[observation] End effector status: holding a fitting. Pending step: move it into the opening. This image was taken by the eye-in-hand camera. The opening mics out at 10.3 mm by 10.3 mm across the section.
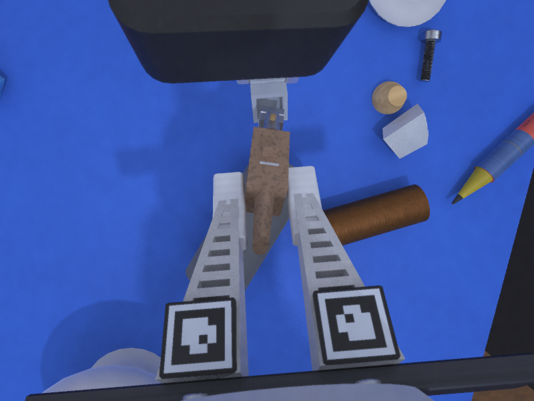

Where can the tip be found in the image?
(271, 115)

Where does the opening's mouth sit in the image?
(269, 108)

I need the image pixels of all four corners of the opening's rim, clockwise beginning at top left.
(256, 99), (282, 97), (282, 116), (258, 118)

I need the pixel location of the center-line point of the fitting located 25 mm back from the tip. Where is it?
(267, 161)

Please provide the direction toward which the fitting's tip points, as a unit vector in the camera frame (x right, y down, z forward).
[0.06, -0.79, 0.61]

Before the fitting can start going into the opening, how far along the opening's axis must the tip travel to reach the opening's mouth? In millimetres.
4.9 mm

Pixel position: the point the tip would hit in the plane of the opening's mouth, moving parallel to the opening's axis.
(270, 107)

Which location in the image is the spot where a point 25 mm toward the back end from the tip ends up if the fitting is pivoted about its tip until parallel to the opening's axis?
(276, 164)

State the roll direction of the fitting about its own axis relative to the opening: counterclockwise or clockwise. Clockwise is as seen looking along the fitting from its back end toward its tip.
Clockwise

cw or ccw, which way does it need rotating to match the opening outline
ccw

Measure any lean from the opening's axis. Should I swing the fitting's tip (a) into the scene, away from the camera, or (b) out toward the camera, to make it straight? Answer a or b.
b

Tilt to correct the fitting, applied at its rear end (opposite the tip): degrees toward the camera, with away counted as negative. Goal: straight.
-3°

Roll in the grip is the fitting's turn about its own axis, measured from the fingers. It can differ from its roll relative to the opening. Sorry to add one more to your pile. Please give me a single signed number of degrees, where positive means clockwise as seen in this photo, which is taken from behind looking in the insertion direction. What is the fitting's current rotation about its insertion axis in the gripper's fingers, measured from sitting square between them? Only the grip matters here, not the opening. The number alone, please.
10

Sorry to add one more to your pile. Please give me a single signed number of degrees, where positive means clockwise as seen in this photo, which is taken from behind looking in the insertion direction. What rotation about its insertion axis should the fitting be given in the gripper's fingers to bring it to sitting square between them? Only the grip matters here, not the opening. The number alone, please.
-10

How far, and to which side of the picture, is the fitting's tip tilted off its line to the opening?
7° to the right

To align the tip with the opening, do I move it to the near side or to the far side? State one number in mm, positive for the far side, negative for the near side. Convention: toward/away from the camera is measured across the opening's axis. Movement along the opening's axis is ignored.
0.4

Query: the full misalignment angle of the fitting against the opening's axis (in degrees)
8
